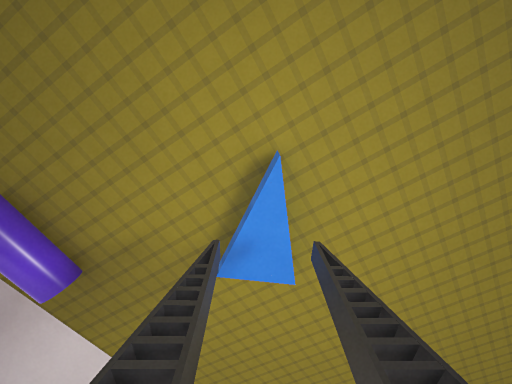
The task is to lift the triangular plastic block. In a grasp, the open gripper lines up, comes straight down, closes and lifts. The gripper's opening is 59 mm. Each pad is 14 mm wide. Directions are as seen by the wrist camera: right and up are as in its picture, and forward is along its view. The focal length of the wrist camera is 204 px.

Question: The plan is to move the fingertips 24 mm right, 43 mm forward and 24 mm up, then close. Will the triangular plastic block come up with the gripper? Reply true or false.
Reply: false
